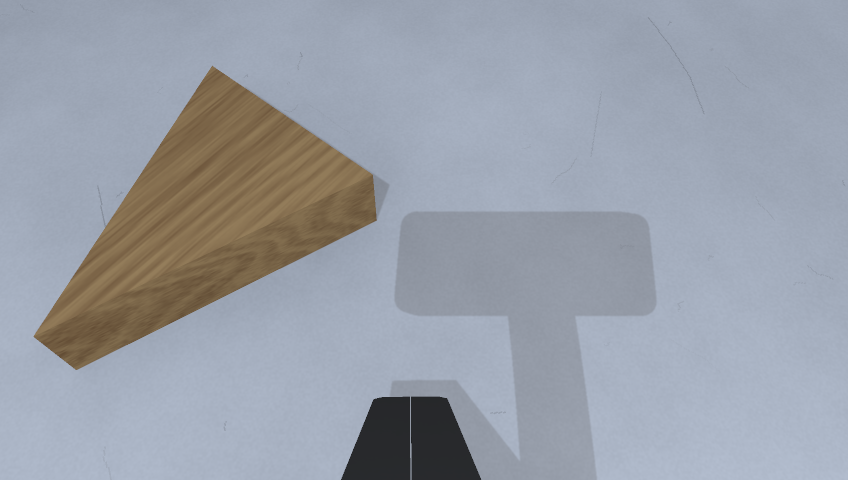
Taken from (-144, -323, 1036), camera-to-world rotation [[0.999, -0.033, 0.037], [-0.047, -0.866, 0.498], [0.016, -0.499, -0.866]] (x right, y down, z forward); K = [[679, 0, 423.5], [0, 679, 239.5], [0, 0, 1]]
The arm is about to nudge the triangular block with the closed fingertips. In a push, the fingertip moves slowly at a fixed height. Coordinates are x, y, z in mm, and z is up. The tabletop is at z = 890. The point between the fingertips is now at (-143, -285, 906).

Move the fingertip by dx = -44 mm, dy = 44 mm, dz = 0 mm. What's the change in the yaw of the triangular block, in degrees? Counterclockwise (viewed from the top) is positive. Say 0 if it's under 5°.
-21
